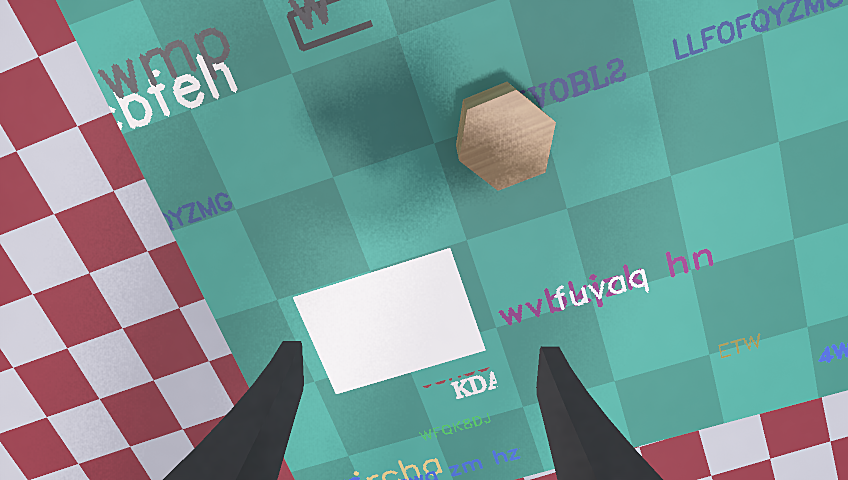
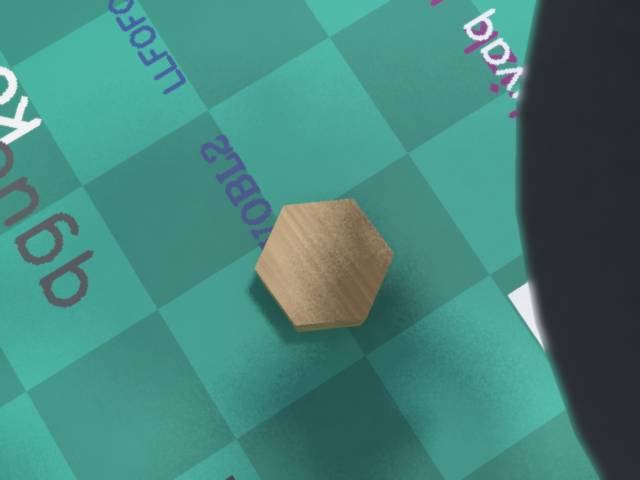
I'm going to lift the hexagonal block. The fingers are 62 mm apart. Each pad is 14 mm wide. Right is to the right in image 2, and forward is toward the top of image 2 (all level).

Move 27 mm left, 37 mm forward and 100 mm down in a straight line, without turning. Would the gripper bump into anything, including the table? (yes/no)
no
